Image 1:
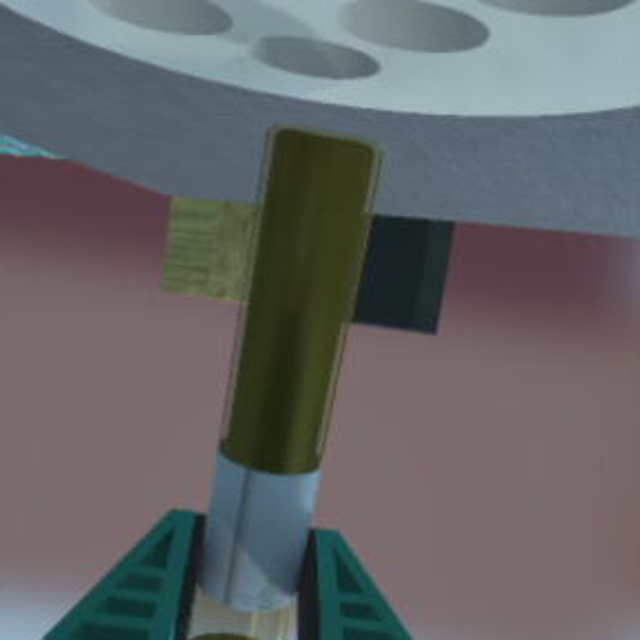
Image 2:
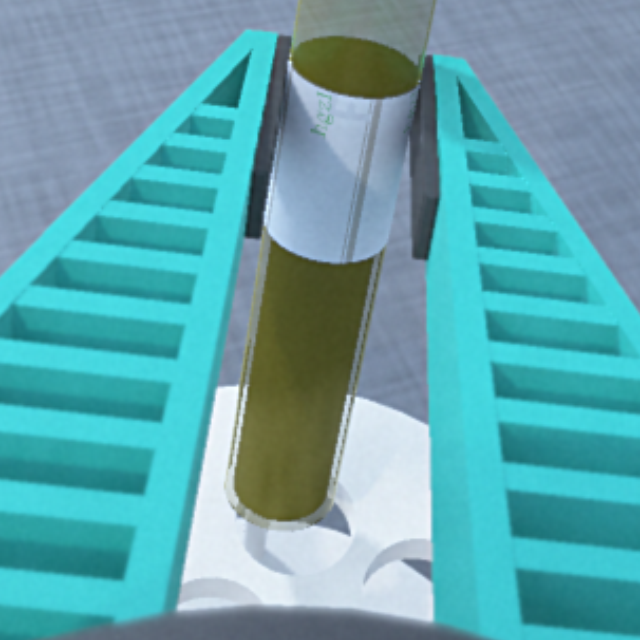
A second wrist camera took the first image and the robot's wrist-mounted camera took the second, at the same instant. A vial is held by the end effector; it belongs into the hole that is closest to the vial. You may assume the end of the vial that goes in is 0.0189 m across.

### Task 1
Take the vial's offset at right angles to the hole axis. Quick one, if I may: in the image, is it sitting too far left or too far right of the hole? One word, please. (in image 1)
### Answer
right
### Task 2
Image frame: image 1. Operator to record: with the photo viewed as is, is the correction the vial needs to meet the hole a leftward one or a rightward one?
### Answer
Leftward
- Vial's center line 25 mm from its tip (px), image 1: (299, 290)
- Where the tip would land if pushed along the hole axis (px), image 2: (273, 525)
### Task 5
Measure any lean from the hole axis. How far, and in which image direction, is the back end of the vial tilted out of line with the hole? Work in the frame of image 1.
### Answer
2° to the left
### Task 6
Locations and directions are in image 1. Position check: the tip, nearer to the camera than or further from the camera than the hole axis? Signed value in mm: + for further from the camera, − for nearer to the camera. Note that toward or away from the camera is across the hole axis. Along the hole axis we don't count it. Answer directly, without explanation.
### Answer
-1.7
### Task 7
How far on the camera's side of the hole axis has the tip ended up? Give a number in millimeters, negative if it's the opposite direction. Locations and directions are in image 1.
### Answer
+1.7
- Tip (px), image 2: (279, 492)
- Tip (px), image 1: (327, 132)
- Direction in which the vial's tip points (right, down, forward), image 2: [-0.17, 0.88, 0.44]
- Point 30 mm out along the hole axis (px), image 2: (313, 421)
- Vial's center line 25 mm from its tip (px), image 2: (299, 377)
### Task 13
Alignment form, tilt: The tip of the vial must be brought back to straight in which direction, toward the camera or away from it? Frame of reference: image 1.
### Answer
The tip must be brought back 15° away from the camera.
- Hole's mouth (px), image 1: (313, 59)
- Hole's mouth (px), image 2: (296, 517)
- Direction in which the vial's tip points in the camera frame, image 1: [0.17, -0.89, -0.42]
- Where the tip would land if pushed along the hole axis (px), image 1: (337, 59)
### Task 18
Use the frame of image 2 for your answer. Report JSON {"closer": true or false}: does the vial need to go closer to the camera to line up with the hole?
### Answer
{"closer": false}
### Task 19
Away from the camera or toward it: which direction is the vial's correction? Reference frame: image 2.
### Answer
Away from the camera.
